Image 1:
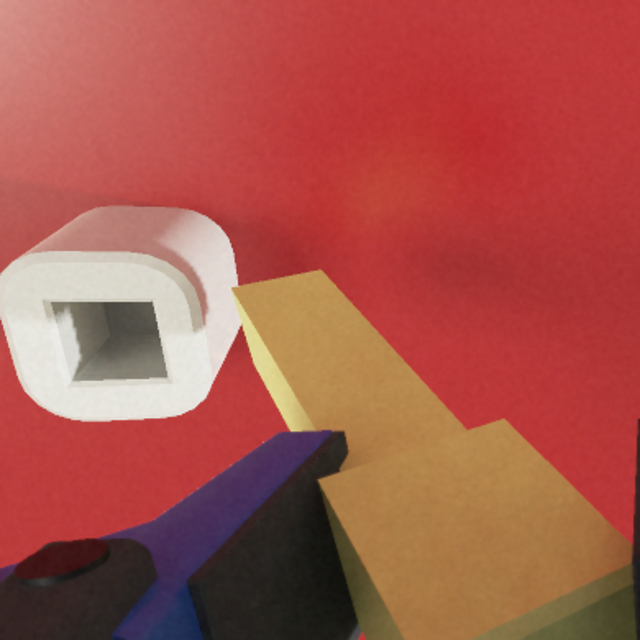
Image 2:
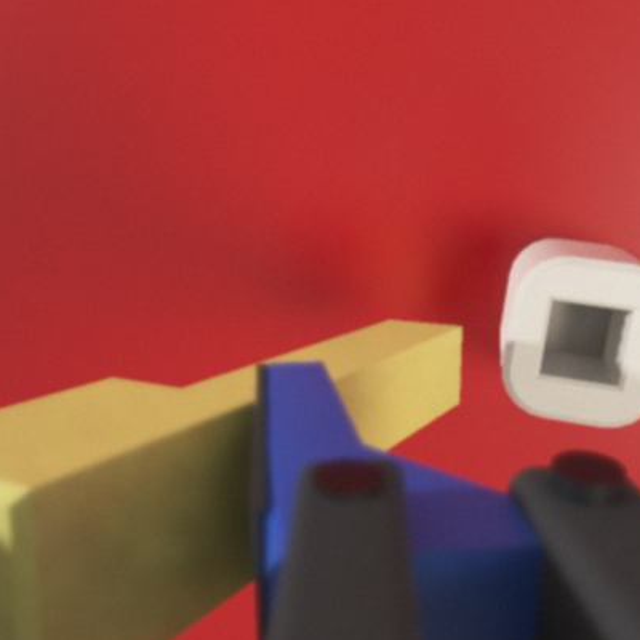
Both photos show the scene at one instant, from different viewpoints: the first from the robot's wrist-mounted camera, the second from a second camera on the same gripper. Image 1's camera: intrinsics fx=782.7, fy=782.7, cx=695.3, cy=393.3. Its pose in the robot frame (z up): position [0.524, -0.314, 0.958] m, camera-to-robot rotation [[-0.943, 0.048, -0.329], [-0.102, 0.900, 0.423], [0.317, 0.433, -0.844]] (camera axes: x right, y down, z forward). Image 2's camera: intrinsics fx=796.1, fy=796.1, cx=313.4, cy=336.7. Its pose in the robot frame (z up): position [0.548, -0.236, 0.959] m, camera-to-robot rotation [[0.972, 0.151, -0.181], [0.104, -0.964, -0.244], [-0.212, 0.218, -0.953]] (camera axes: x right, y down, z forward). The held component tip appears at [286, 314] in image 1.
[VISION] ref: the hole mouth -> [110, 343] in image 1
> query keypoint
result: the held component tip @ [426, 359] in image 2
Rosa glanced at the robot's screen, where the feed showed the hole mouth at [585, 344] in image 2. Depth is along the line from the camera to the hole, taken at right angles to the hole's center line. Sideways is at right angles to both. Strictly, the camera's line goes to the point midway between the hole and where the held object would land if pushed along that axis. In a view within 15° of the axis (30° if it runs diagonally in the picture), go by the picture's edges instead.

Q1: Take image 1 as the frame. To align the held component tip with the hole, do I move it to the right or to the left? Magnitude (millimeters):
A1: 17.5 mm left
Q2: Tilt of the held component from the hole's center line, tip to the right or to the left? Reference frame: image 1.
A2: left
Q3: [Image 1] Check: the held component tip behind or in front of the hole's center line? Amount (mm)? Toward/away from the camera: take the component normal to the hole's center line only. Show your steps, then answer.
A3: Image 1: tip at [286, 314], hole at [110, 343]
Image 2: tip at [426, 359], hole at [585, 344]
Let g be the gap along the axis, d the offset away from image 1's camera, and s the offset to the right in image 1
s ≈ 17.5 mm
In image 1 it looks -15.9 mm out along the axis: 0.46 g + 0.88 d - 0.12 s = -15.9
In image 2 it looks -23.2 mm across the axis (right is positive): 0.93 d - 0.38 s = -23.2
Solving: g = 4.0 mm, d = -17.8 mm
So: 17.8 mm in front
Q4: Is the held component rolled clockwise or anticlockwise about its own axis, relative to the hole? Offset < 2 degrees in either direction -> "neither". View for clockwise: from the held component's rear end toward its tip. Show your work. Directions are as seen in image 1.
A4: Across its tip, its midline runs from [247, 323] to [323, 306]
Matched to the hole, that would run from [247, 319] to [323, 310]
So it's rolled about 7° anticlockwise
So: anticlockwise
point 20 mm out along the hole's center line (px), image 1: [60, 403]
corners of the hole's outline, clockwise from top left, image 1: [48, 304], [151, 303], [167, 379], [69, 383]
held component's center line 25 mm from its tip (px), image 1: [331, 378]
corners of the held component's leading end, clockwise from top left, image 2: [396, 324], [458, 330], [456, 395], [395, 387]
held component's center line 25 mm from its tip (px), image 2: [354, 393]
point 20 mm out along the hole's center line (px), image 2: [602, 377]
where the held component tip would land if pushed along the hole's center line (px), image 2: [427, 354]
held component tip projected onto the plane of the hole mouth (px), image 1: [289, 306]
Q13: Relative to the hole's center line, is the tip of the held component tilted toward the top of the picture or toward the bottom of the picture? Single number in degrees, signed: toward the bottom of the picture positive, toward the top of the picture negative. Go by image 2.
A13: 2
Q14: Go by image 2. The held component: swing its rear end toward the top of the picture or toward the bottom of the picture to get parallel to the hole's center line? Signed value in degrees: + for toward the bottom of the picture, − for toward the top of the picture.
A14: 2
